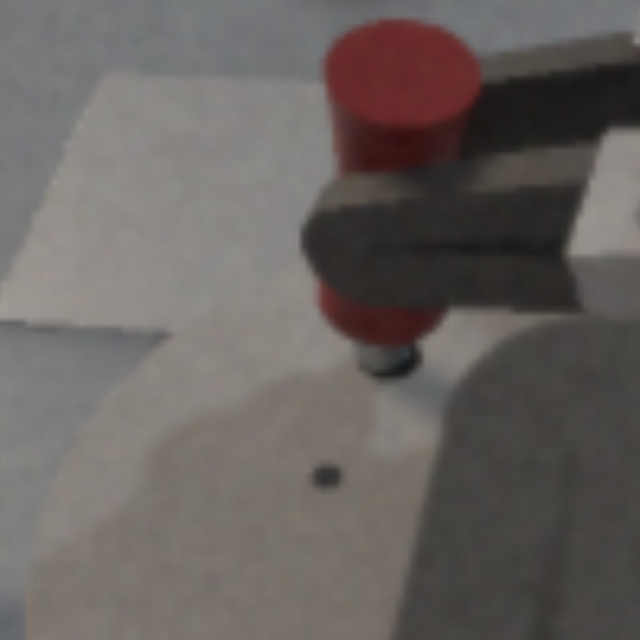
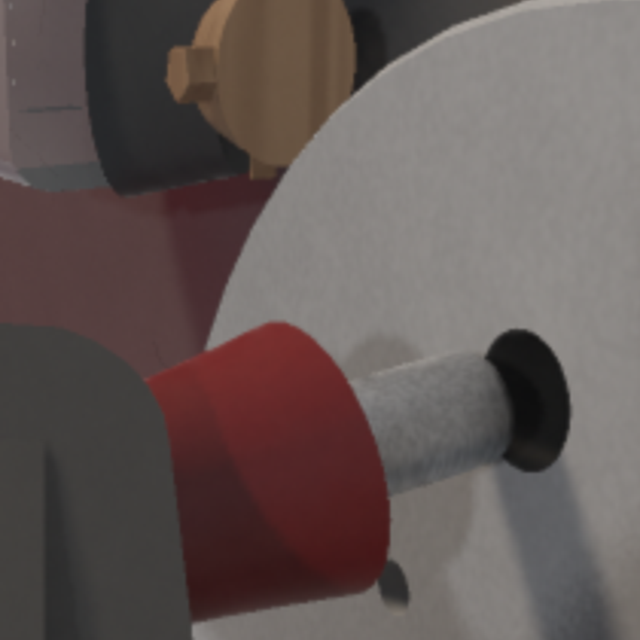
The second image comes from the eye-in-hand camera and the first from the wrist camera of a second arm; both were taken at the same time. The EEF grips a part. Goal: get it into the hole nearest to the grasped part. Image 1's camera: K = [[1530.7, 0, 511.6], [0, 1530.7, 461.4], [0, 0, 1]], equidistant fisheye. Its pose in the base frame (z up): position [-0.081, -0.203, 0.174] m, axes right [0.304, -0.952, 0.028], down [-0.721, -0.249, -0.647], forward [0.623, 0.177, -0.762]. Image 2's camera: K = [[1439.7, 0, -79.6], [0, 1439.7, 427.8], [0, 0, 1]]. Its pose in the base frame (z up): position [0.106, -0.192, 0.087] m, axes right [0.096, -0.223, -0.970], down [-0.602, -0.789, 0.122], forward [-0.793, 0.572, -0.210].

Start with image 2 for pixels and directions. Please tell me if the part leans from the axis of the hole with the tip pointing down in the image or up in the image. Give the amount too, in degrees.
8.9° up

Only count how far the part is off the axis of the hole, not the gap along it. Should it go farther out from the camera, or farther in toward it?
Farther in toward the camera, 1 mm.

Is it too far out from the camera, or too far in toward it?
Too far out from the camera, 1 mm.
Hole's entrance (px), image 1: (389, 356)
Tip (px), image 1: (379, 350)
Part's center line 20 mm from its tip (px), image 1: (387, 246)
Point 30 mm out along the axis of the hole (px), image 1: (382, 170)
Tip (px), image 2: (480, 404)
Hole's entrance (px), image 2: (522, 400)
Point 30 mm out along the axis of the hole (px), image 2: (25, 467)
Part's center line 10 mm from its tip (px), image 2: (329, 451)
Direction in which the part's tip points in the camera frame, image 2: [0.94, -0.28, 0.20]
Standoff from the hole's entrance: 0.2 cm
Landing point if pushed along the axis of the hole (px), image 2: (506, 400)
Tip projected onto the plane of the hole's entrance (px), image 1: (379, 360)
